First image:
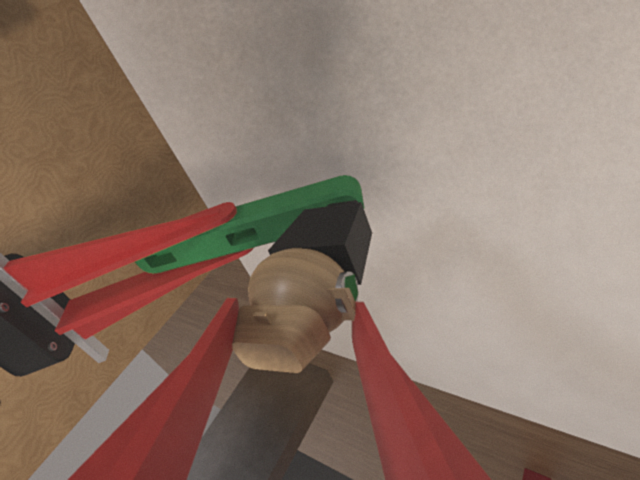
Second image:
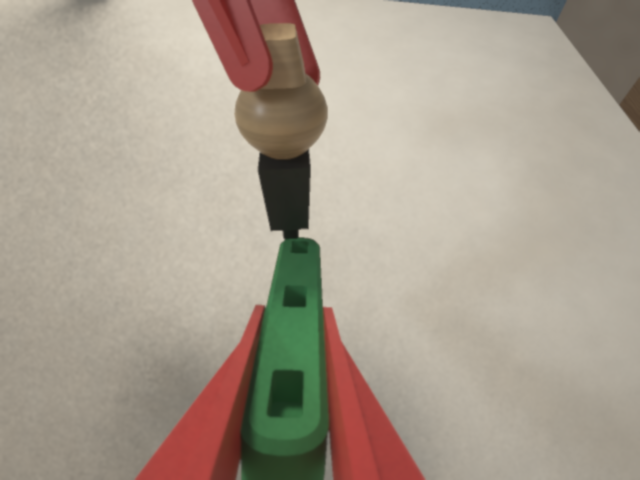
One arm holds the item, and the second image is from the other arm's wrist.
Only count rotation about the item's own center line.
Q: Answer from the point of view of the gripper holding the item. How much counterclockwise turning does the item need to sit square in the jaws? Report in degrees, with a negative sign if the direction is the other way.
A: -25

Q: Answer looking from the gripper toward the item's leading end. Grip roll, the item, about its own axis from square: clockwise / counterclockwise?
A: Counterclockwise
